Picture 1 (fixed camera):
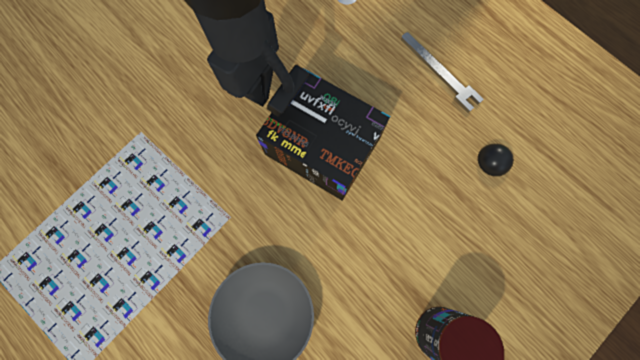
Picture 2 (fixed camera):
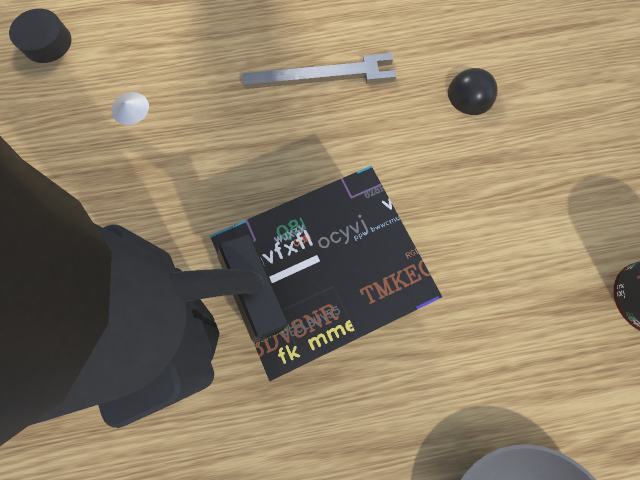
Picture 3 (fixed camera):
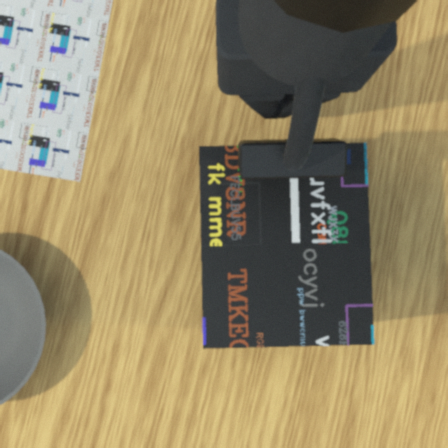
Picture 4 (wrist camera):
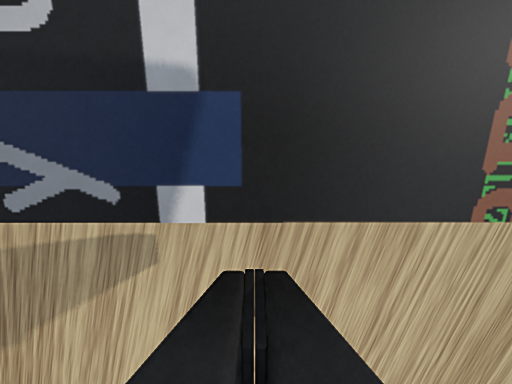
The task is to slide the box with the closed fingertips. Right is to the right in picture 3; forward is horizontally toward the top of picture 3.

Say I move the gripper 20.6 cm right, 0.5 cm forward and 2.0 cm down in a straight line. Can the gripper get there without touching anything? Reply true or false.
true
